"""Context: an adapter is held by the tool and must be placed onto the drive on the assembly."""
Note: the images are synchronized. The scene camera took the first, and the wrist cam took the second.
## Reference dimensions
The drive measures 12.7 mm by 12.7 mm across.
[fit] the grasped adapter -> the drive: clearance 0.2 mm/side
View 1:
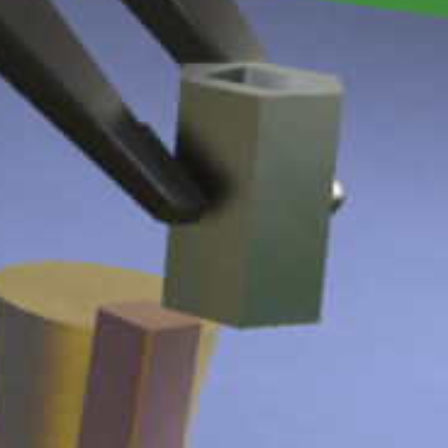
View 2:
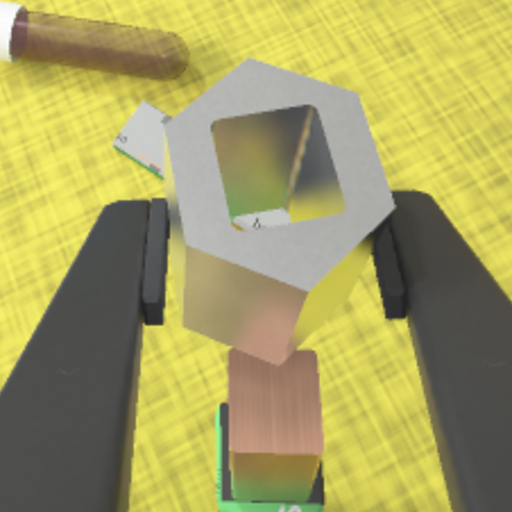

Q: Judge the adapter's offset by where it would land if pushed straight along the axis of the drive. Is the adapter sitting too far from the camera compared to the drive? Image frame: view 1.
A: No
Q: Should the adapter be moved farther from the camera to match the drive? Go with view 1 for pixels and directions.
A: Yes
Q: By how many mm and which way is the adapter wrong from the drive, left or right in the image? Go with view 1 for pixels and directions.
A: 13.6 mm right
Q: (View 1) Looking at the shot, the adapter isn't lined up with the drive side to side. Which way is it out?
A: Right
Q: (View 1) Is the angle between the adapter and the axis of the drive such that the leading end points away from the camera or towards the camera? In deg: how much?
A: away, 1.3 degrees
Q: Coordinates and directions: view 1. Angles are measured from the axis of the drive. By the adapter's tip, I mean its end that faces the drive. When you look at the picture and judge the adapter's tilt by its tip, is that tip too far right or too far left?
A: The tip is too far right.
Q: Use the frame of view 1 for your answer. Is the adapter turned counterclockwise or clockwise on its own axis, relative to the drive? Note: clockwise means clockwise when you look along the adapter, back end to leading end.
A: counterclockwise
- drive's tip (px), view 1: (150, 314)
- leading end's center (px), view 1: (239, 302)
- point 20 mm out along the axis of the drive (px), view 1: (168, 195)
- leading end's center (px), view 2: (254, 260)
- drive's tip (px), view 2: (274, 399)
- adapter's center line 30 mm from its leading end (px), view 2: (272, 183)
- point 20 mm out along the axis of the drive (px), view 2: (278, 360)
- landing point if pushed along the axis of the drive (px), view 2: (254, 276)
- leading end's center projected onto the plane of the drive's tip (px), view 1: (232, 344)
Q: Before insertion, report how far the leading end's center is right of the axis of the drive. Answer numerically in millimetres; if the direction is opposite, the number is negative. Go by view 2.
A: -1.5
